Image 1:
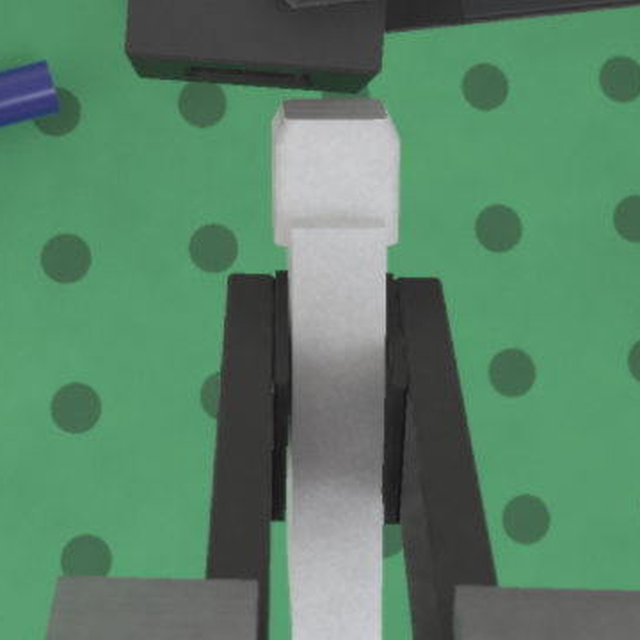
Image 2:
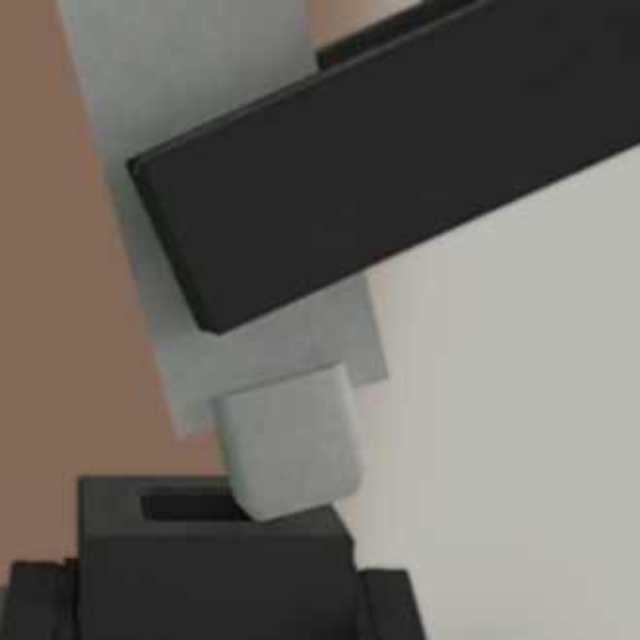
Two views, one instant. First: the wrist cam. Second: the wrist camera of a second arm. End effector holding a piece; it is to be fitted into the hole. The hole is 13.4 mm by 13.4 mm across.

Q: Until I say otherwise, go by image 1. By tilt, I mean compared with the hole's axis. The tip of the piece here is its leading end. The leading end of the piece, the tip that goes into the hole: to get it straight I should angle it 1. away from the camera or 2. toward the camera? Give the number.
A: 1

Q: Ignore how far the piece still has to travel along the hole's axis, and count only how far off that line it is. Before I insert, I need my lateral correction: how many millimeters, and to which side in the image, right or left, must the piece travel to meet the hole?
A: 9.2 mm, left

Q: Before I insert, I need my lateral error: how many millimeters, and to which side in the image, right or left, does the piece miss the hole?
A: 9.2 mm, right

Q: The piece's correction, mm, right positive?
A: -9.2 mm

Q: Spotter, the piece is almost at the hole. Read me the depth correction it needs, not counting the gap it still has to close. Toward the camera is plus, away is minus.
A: -8.0 mm

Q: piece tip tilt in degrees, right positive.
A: -4.2

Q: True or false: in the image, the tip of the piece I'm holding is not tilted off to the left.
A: False
